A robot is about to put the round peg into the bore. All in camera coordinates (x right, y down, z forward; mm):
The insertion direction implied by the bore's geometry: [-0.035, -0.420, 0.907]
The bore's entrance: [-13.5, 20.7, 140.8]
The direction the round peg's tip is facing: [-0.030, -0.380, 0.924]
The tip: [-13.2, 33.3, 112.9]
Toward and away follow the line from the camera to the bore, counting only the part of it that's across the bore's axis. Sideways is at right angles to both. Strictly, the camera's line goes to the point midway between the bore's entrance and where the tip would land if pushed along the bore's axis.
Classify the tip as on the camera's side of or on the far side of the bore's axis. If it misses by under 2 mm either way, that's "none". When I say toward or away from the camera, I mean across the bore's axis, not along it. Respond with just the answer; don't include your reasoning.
none

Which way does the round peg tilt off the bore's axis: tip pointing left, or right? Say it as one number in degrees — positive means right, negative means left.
1

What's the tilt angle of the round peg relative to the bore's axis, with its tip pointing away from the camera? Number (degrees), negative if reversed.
2

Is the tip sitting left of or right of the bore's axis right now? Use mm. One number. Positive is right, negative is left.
-0.8
